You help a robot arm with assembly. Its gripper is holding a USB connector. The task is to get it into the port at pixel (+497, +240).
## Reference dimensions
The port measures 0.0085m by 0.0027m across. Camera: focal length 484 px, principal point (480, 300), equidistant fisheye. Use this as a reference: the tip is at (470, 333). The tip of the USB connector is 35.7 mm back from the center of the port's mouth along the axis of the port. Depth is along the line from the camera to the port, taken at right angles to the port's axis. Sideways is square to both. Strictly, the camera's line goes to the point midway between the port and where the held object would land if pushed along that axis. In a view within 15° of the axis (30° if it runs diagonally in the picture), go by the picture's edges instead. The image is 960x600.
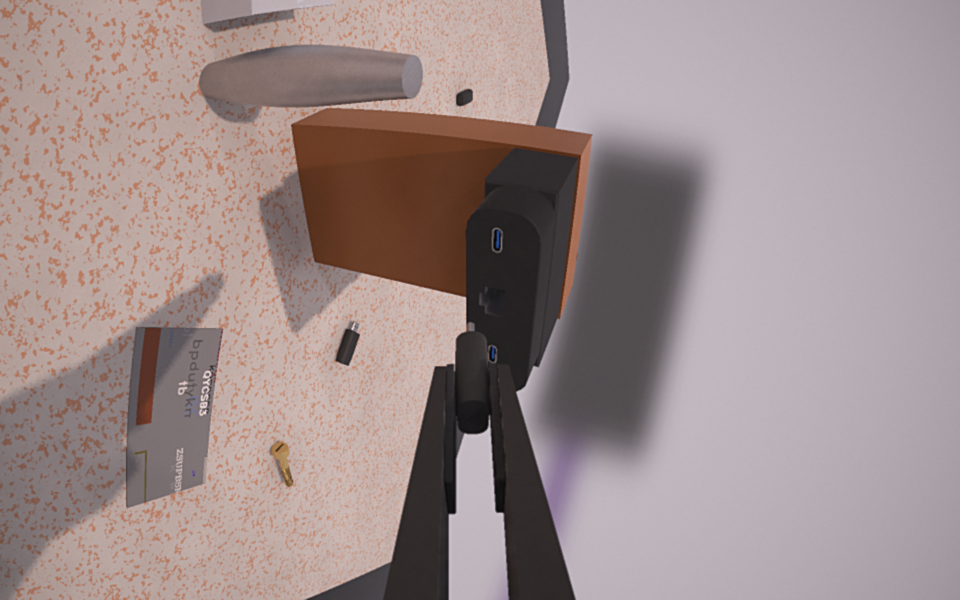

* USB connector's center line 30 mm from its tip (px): (472, 413)
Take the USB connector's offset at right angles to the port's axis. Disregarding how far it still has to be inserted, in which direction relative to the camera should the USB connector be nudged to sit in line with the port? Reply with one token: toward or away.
toward
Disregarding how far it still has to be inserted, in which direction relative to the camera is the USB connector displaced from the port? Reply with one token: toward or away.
away
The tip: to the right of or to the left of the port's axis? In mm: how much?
right, 8.2 mm
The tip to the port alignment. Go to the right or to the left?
left
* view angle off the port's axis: 34°
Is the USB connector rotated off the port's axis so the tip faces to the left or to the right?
left
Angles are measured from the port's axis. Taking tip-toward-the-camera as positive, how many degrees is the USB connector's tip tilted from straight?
-11 degrees
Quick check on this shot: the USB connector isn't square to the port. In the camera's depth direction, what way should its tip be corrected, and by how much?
Toward the camera, 11°
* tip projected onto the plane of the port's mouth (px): (508, 268)
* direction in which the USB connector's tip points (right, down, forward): [-0.03, -0.58, 0.82]
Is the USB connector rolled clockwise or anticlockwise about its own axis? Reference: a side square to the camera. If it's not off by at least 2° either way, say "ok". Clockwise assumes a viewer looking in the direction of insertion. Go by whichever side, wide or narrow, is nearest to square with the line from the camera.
ok
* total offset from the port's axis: 11.0 mm
